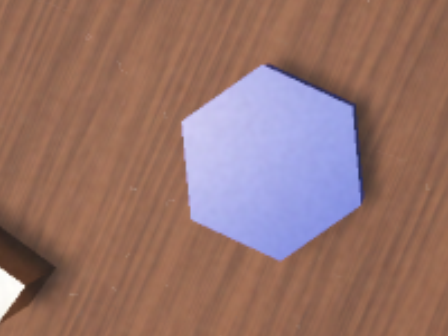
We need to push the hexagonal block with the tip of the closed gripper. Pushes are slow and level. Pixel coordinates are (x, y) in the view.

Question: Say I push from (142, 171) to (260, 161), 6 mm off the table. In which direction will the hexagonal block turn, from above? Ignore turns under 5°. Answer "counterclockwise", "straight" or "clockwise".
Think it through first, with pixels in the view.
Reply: In the view, it goes mostly right.
The center of mass is at (275, 160).
The push's line passes through the center of mass.
Pushing right, through the center of mass, slides it with almost no turn.
Answer: straight
